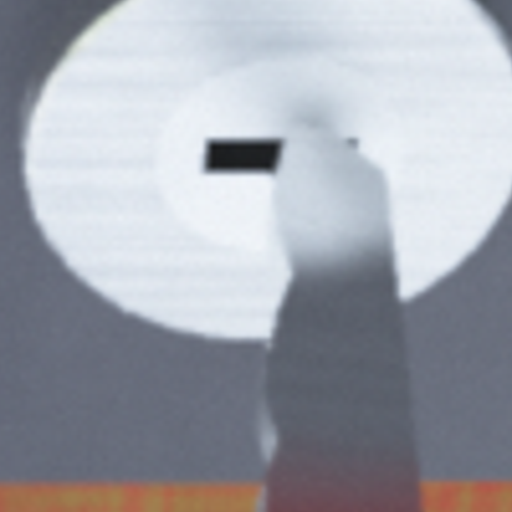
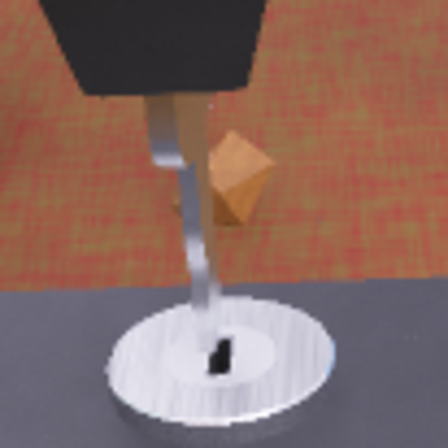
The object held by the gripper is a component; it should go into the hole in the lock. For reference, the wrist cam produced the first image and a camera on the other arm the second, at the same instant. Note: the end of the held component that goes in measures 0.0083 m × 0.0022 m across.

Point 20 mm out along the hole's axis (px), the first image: [332, 397]
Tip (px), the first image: [307, 141]
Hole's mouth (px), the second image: [220, 356]
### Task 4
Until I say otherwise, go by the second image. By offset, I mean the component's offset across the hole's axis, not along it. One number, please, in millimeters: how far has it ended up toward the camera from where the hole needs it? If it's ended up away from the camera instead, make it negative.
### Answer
-1.5 mm
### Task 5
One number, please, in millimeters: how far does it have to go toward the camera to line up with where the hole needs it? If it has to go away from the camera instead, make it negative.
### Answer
+1.5 mm
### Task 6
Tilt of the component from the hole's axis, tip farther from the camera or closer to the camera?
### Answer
Farther
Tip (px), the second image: [208, 346]
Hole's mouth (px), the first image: [280, 156]
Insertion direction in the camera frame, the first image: [-0.06, -0.62, 0.79]
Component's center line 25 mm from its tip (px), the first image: [332, 462]
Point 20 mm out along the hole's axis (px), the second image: [204, 212]
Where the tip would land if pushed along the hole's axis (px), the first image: [305, 134]
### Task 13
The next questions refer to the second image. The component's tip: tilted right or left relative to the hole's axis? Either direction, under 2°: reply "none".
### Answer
none
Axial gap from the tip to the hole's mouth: 0.6 mm
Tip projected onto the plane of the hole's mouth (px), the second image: [209, 350]
